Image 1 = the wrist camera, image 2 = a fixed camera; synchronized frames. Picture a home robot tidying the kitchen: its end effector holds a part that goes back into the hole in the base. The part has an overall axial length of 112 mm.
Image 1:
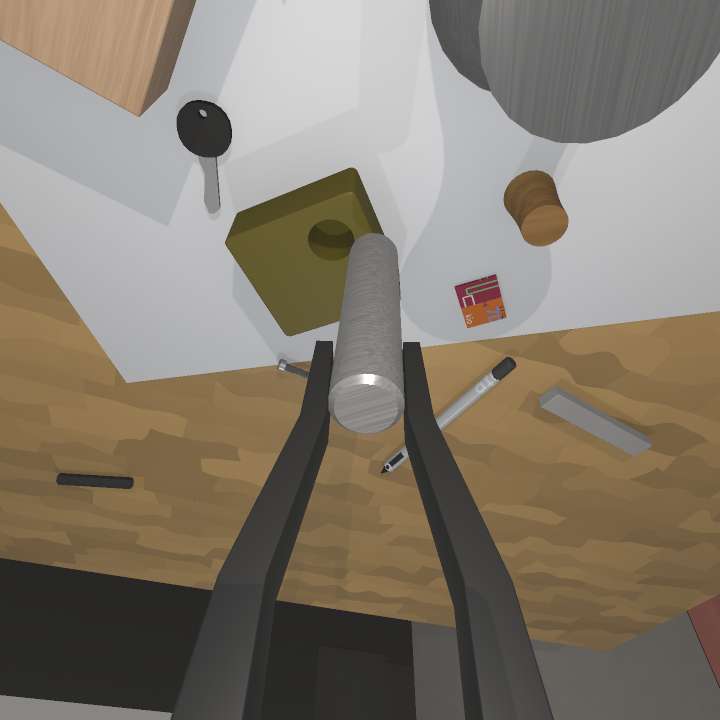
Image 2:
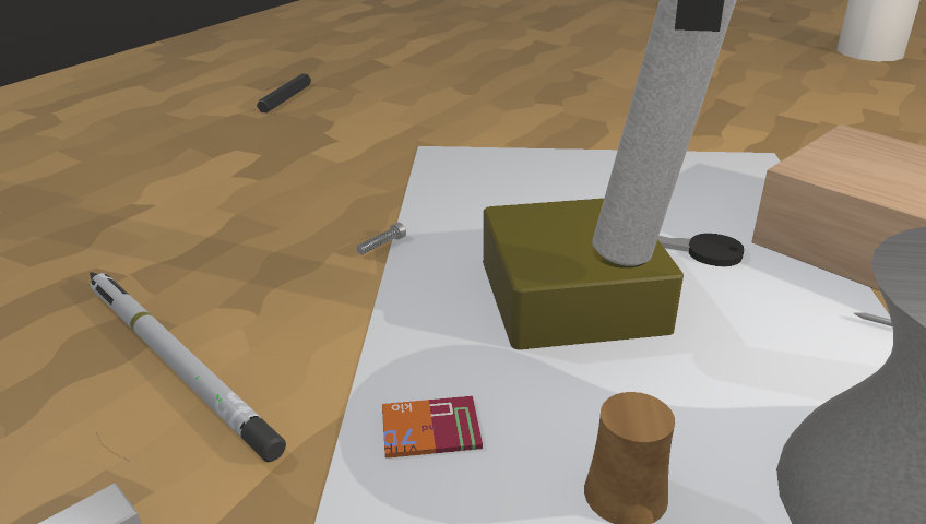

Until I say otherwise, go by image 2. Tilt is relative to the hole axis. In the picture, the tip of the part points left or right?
left
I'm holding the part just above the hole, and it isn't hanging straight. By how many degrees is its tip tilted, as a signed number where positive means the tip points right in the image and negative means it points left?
-9°
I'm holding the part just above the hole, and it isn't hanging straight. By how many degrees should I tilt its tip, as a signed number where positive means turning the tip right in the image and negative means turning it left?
9°
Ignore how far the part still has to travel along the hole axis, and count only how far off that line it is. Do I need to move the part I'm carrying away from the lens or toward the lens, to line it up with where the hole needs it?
I need to move it away from the lens.
